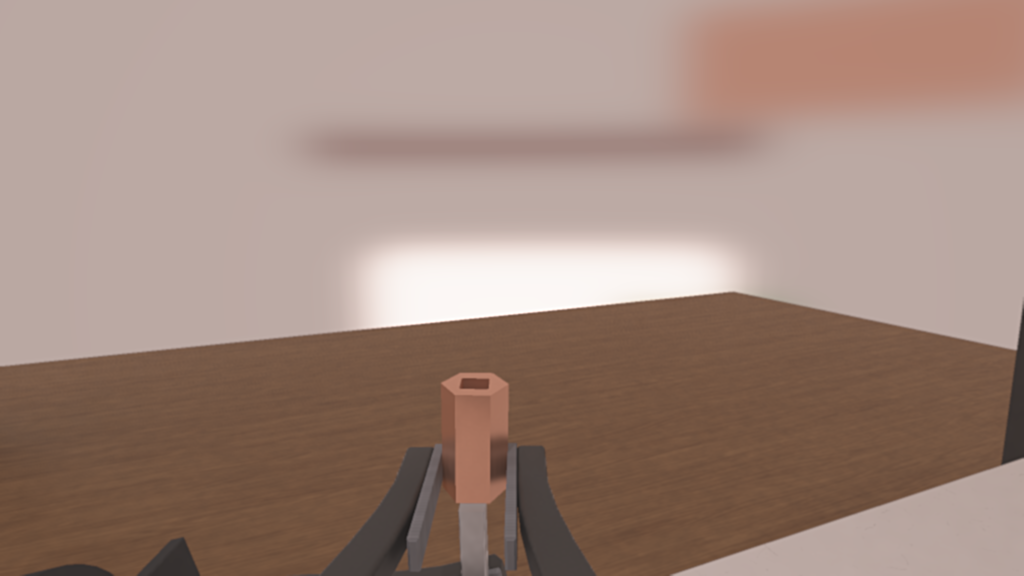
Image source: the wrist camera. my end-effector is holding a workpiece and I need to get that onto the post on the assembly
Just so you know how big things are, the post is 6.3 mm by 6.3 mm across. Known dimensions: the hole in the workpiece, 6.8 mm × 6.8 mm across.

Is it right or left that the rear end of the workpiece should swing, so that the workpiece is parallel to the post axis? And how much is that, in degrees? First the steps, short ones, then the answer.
Leading end at (474, 488)
20 mm back along its center line: (474, 411)
If it were straight, that would be at (472, 410)
The difference has a component of 2.7 px right
At about 4.26 px/mm, that's 2.7 / 4.26 = 0.6 mm
Its rear end leans asin(0.6 / 20) = 2° that way, so its leading end points left
Final answer: Left, 2°

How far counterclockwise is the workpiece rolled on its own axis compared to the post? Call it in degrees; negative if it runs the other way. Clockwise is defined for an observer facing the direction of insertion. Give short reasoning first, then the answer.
Across its leading end, its midline runs from (444, 487) to (505, 488)
Matched to the post, that would run from (444, 486) to (505, 489)
So it's rolled about 2° counterclockwise
Final answer: +2

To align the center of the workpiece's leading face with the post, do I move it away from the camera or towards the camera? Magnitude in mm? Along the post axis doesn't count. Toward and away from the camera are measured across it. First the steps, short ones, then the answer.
Leading end at (474, 488), post at (472, 504)
Gap along the axis ≈ 6.8 mm
Pushed straight on, it lands at (475, 513)
Its miss has a component of 8.6 px towards the camera
Scale that way ≈ 2.27 px/mm
Offset = 8.6 / 2.27 = 3.8 mm
Final answer: Away, 3.8 mm

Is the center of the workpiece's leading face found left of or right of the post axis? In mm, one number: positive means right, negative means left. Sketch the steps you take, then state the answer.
Leading end at (474, 488), post at (472, 504)
Gap along the axis ≈ 6.8 mm
Pushed straight on, it lands at (475, 513)
Its miss has a component of 2.9 px right
Scale that way ≈ 4.04 px/mm
Offset = 2.9 / 4.04 = 0.7 mm
Final answer: +0.7

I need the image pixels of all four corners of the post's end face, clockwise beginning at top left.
(461, 497), (486, 497), (484, 512), (458, 511)

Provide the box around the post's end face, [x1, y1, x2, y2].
[458, 497, 486, 512]

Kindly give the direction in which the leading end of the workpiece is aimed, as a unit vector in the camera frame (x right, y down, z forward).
[-0.01, 0.97, 0.22]
